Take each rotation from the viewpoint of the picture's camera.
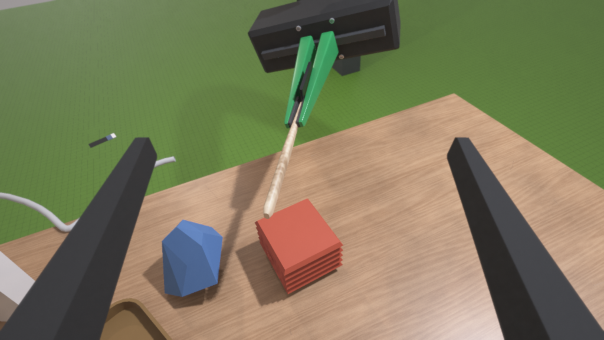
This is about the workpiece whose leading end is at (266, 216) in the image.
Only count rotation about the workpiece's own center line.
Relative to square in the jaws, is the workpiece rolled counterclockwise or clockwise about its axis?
clockwise
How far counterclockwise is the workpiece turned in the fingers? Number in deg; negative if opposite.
-16
